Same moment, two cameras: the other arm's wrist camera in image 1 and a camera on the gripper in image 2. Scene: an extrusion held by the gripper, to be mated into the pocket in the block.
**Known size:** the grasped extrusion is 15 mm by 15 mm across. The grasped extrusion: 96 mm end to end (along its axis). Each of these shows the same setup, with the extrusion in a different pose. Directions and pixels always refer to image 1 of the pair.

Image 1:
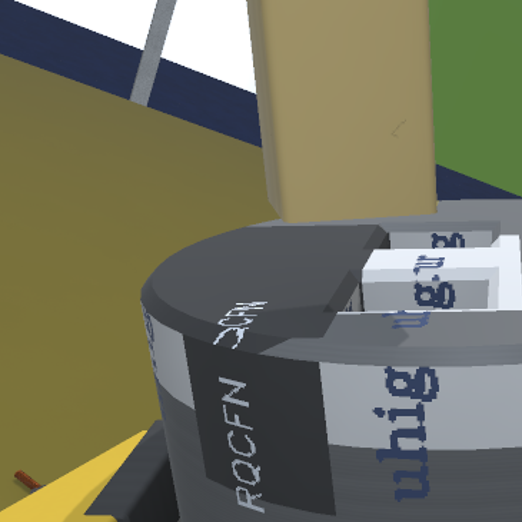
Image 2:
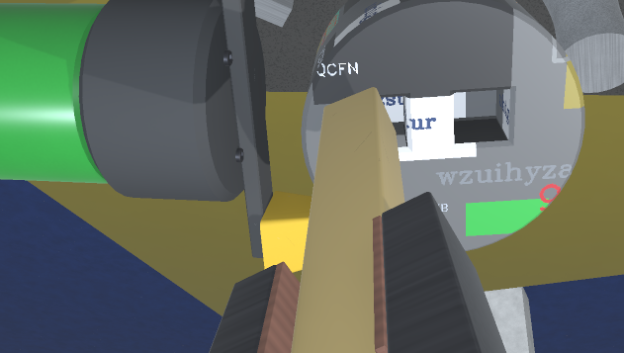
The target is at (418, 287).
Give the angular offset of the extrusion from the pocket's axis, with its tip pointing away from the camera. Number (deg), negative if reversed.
0
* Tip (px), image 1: (350, 205)

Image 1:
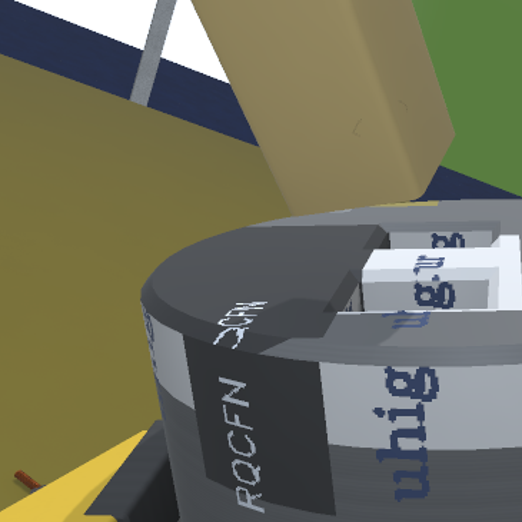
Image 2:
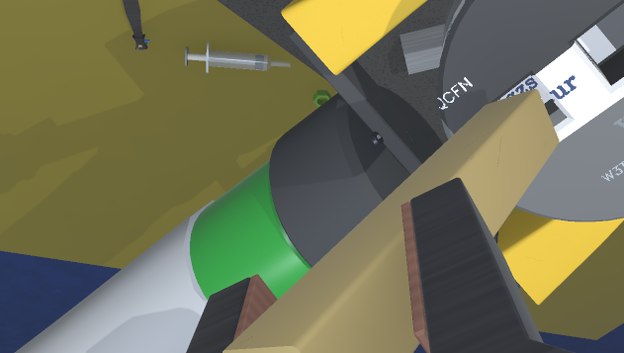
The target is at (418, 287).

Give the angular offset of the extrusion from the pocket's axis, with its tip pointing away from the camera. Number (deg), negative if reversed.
15
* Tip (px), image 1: (375, 173)

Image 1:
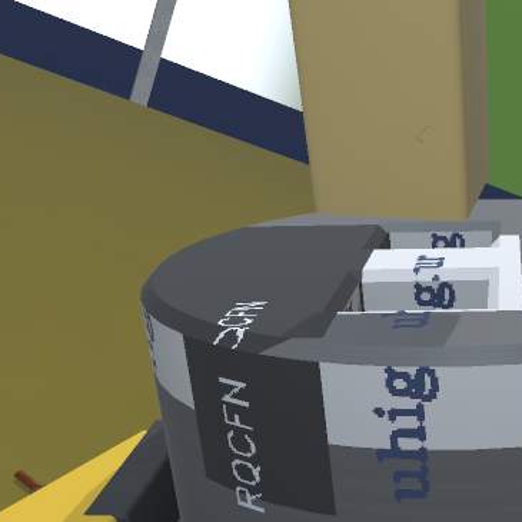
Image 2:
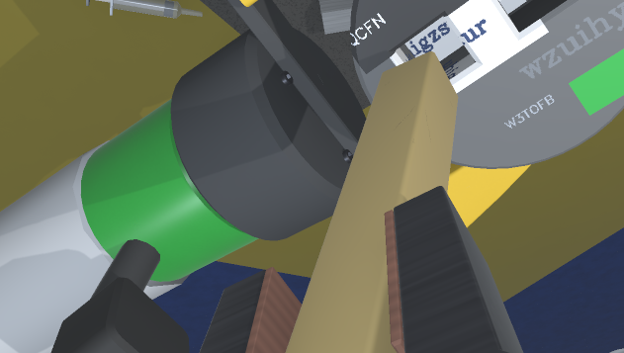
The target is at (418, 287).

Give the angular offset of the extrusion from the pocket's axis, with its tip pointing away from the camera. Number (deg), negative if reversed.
10
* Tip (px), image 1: (407, 191)

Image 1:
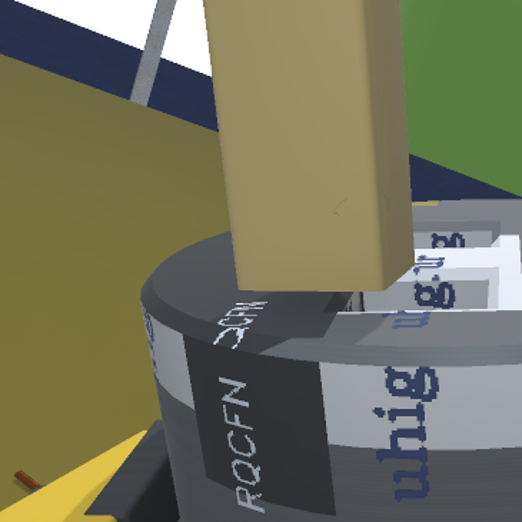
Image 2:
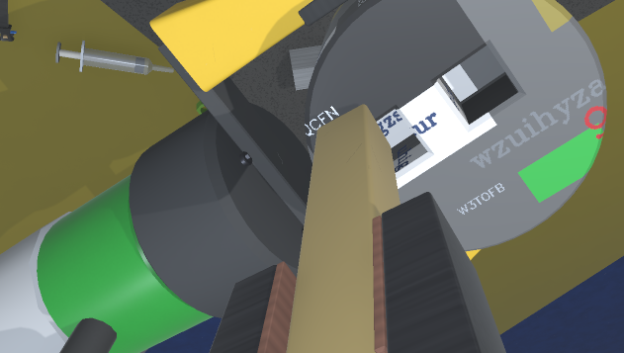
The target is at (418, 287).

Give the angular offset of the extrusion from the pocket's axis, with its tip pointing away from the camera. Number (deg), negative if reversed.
-3
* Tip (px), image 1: (331, 276)

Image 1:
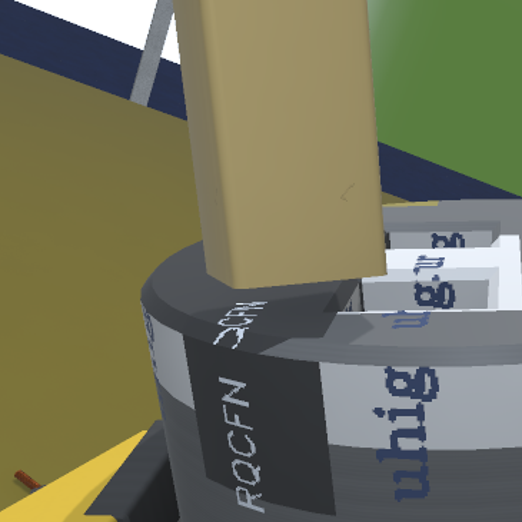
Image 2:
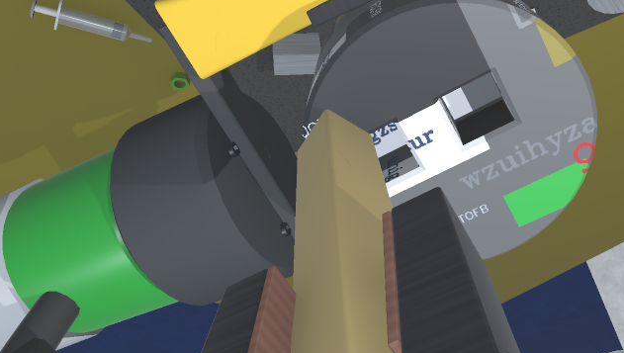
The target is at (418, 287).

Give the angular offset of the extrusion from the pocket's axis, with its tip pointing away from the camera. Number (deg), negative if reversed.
-6
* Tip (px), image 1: (295, 273)
